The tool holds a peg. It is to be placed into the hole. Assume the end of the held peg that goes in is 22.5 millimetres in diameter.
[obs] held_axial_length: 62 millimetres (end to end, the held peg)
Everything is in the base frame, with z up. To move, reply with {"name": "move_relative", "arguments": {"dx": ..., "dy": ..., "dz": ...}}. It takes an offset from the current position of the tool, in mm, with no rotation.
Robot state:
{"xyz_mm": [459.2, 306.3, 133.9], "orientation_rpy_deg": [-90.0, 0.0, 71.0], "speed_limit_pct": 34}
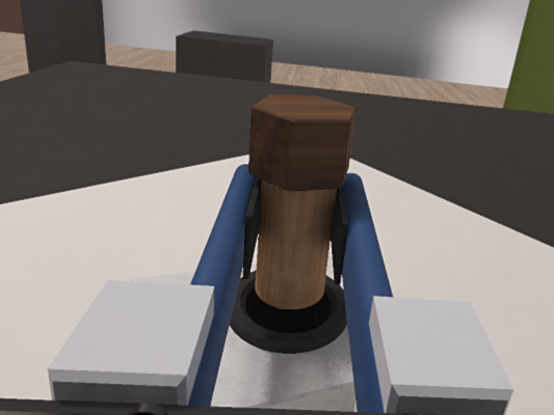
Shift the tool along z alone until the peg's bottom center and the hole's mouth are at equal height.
{"name": "move_relative", "arguments": {"dx": 0.0, "dy": 0.0, "dz": -1.2}}
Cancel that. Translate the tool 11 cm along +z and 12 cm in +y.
{"name": "move_relative", "arguments": {"dx": 0.0, "dy": 120.0, "dz": 110.0}}
